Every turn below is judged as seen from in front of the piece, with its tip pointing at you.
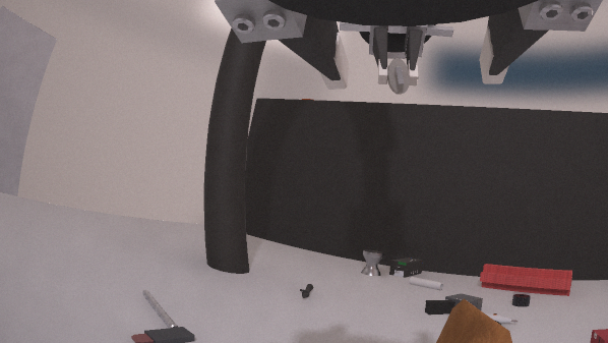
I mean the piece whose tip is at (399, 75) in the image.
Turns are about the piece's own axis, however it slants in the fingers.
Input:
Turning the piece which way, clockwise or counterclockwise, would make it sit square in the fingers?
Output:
Clockwise
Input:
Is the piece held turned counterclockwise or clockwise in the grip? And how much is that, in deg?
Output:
Counterclockwise, 12.5 deg
